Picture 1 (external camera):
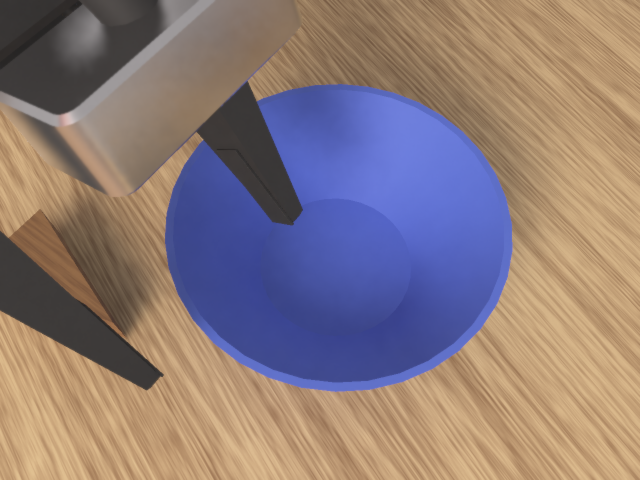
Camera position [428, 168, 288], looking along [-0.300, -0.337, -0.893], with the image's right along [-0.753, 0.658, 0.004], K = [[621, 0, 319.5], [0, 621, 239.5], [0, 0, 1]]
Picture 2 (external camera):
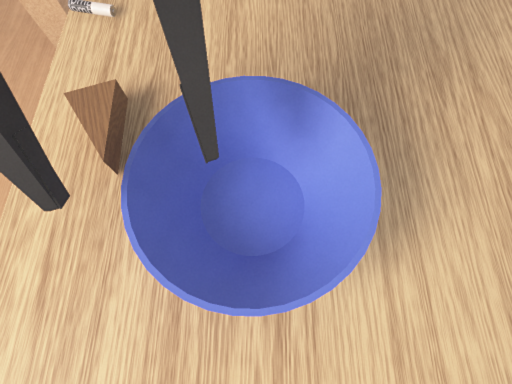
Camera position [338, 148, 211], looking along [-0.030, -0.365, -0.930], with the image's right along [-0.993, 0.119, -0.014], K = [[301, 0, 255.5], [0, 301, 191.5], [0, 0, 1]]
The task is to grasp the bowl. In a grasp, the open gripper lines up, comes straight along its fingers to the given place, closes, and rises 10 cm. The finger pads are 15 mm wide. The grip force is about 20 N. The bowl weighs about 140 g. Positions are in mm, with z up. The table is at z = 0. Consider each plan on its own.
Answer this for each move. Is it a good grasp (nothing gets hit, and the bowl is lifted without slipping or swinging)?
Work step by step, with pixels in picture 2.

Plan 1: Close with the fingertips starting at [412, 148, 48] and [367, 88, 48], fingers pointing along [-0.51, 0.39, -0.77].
Open fingertips: [113, 327] and [198, 204]
Their height above the table: 48 mm
Way in: clear.
The fingers overlap it by 8 mm from their tips.
Width at the pads: 10 mm
Once gripped, the pads press on it about 30° from head-on.
Weight: about 140 g
Center of mass: [251, 195]
That's more twist than the pads can resist.
Answer: No.

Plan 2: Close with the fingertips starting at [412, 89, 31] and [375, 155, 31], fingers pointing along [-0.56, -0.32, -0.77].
Open fingertips: [130, 223] and [194, 331]
Their height above the table: 31 mm
Way in: clear.
Between the pads: nothing. They close 2 mm to the side of it.
Answer: No.
